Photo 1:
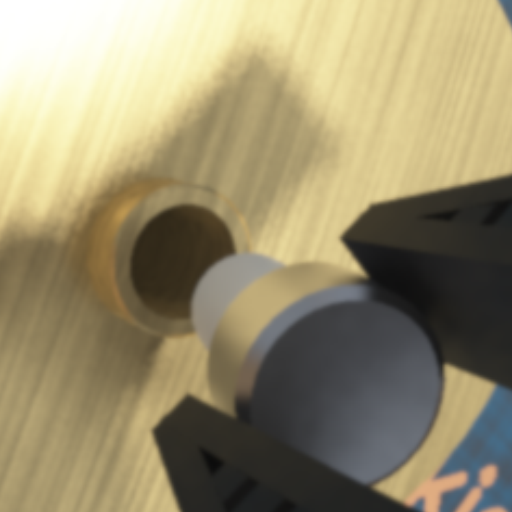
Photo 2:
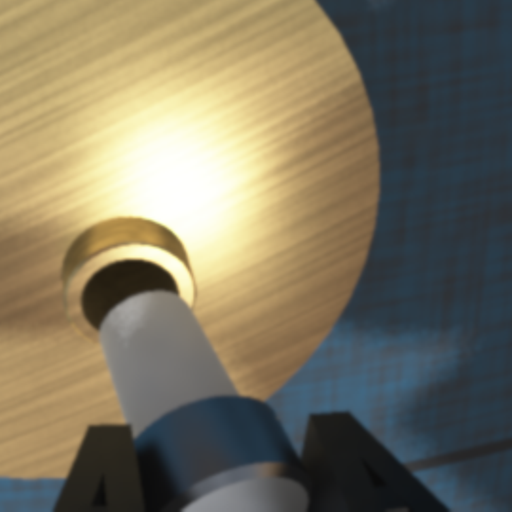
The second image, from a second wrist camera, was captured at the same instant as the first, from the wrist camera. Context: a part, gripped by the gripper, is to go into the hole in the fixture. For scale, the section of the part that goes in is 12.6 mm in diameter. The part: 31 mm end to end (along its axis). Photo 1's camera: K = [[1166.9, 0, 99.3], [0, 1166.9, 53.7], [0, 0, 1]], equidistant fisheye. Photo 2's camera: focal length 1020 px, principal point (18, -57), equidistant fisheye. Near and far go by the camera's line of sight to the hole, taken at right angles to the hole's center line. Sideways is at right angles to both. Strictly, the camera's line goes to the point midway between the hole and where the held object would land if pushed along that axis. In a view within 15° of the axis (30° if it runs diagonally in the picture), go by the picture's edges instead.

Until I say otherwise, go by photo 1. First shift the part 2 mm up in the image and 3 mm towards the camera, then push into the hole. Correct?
No. Swing the part's tail end 6.7° up in the image and 12.1° away from the camera, pivoting on its leading end. Then make that move, and guide it straight in.
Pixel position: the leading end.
(246, 307)
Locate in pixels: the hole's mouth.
(184, 262)
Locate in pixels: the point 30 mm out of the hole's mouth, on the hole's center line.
(332, 315)
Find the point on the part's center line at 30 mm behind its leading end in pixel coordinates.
(344, 395)
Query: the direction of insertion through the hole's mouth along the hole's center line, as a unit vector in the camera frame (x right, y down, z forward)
[-0.37, 0.00, 0.93]
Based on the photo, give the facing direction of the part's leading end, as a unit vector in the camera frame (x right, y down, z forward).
[-0.14, -0.02, 0.99]
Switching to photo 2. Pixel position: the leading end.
(146, 327)
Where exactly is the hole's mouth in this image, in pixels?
(130, 299)
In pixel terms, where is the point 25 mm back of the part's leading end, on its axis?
(215, 485)
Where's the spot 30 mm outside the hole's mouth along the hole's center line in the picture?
(155, 453)
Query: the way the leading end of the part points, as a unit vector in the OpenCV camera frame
[-0.19, -0.37, 0.91]
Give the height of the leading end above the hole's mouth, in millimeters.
11 mm
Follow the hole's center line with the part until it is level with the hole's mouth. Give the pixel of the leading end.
(137, 277)
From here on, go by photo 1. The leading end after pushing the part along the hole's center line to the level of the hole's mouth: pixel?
(197, 288)
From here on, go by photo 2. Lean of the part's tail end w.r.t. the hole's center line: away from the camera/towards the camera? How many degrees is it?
Away, 9.9°
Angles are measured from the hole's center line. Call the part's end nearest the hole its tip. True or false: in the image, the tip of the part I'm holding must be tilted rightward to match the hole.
True
